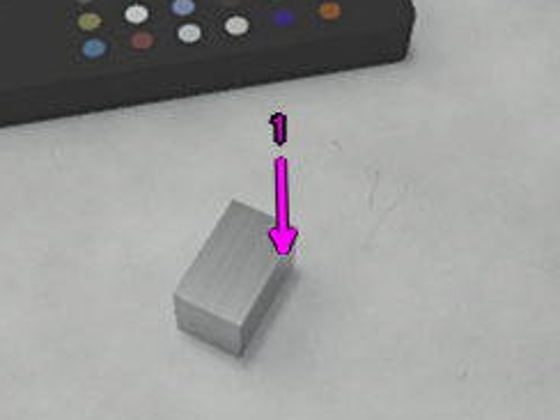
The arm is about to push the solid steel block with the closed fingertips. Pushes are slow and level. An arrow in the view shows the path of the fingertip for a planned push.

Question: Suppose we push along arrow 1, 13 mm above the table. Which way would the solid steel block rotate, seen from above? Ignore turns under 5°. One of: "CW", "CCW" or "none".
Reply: CW
